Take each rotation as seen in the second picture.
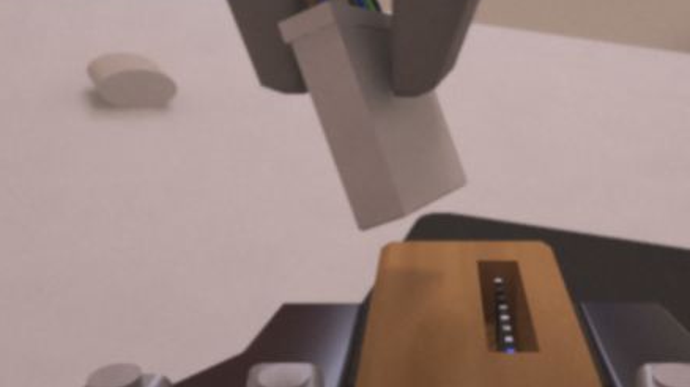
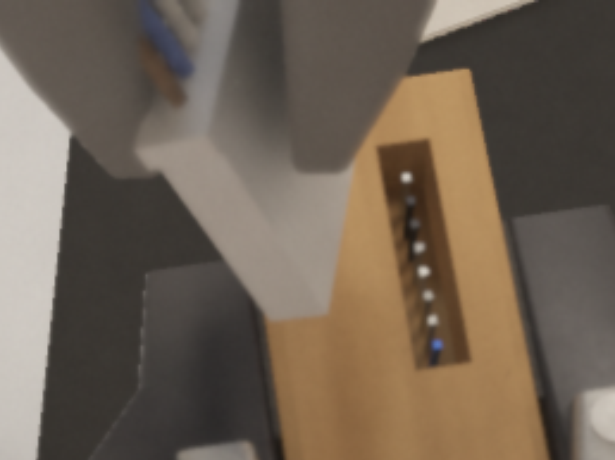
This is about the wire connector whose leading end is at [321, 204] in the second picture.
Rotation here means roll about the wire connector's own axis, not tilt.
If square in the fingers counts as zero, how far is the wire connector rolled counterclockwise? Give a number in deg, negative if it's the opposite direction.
-9
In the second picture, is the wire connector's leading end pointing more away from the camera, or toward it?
away
